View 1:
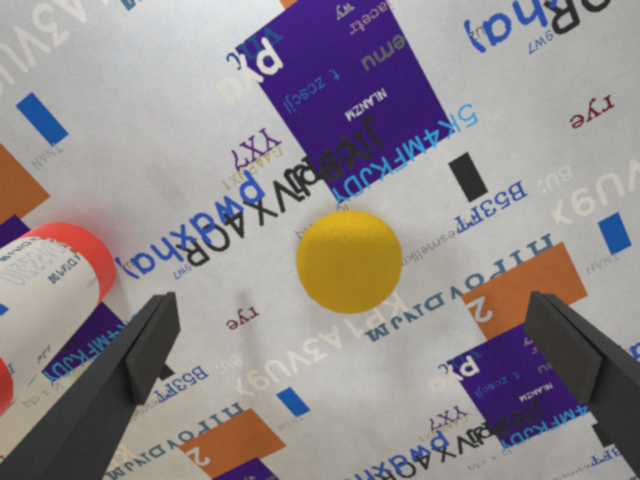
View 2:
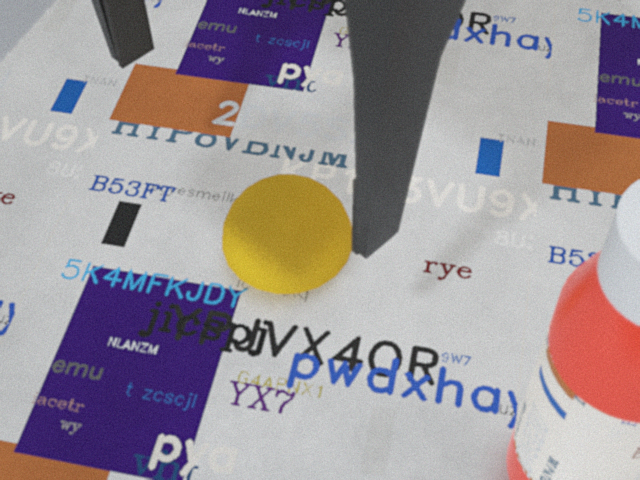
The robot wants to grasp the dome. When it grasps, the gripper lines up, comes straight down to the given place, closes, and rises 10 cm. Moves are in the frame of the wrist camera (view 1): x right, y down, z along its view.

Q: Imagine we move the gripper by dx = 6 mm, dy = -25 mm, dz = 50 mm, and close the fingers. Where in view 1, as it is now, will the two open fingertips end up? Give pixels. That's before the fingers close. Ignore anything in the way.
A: (237, 223) and (479, 222)

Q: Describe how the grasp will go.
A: It slips out as the fingers close.

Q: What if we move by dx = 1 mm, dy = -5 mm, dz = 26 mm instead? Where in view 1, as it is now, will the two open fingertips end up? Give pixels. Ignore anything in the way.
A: (208, 281) and (491, 280)

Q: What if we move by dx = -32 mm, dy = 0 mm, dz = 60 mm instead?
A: (148, 286) and (377, 285)

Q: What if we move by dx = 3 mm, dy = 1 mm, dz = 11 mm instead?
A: (203, 306) and (519, 305)

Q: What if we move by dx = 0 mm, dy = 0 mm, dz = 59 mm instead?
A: (226, 286) and (456, 286)
